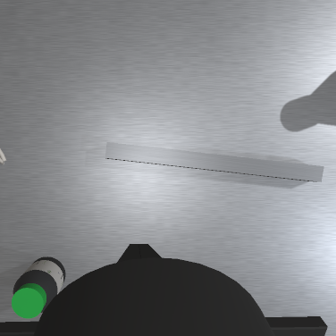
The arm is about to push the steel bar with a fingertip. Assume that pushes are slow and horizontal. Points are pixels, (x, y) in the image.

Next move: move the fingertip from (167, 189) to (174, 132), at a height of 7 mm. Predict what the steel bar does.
It slides, and turns clockwise by about 20° (seen from above).
